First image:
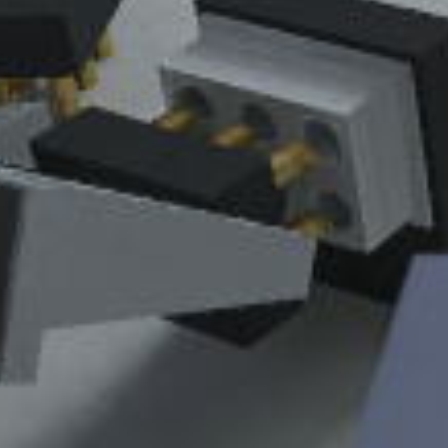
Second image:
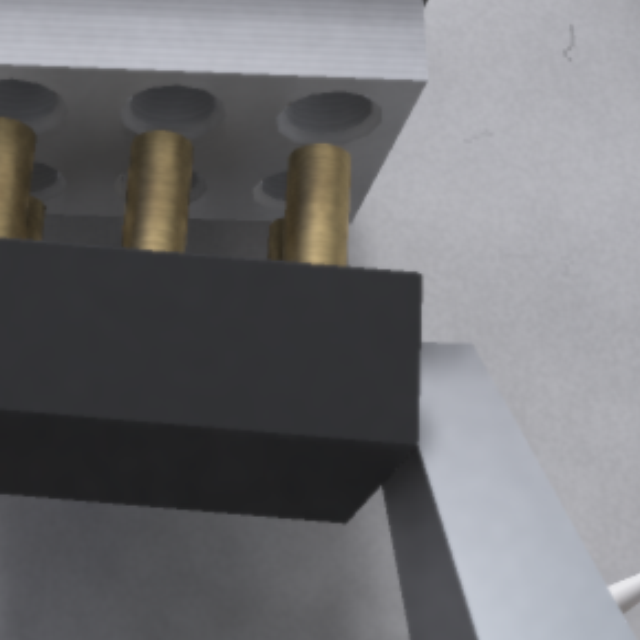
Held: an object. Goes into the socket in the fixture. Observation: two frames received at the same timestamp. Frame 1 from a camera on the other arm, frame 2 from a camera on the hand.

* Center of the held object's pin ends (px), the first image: (251, 170)
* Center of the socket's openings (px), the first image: (262, 159)
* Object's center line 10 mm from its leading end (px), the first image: (204, 200)
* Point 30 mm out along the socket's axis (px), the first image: (128, 257)
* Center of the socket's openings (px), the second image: (166, 152)
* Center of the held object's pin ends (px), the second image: (159, 183)
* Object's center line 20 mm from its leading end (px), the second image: (138, 419)
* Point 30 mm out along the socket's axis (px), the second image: (166, 518)
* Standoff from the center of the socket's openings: 2 mm
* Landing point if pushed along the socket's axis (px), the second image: (159, 157)
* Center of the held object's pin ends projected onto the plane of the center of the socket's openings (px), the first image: (260, 163)
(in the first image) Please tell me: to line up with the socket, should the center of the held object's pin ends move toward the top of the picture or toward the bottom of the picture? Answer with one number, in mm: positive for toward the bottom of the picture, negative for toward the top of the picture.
0
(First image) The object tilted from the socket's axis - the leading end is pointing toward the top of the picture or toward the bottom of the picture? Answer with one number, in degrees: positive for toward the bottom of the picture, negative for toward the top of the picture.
3
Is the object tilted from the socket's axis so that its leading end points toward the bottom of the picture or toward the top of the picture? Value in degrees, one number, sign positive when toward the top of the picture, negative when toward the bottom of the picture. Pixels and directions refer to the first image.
-3
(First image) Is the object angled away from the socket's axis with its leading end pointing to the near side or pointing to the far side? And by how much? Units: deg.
Near side, 3°
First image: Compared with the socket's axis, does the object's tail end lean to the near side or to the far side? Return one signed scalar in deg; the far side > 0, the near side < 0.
3
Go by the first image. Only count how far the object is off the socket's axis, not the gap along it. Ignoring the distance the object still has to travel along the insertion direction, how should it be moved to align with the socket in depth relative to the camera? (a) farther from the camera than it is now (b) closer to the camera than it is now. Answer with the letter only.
b
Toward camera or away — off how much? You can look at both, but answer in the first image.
1 mm away from the camera.
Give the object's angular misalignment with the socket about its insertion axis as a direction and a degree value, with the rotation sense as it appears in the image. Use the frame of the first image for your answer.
anticlockwise 3 deg
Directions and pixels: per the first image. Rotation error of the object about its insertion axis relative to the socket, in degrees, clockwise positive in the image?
-3
